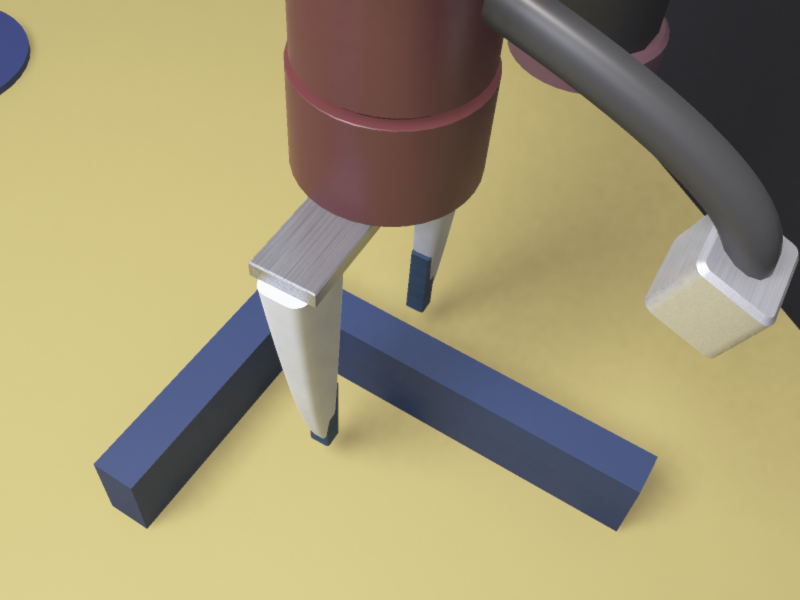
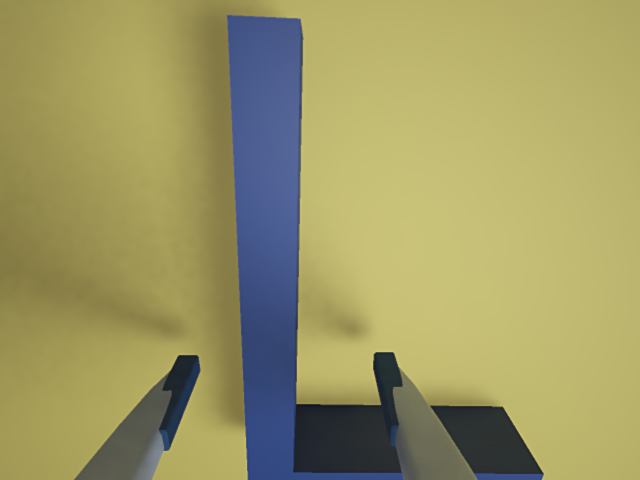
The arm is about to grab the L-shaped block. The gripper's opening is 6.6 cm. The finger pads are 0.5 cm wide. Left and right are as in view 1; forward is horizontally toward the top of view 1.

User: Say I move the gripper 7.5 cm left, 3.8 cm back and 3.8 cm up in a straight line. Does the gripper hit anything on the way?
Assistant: Yes.
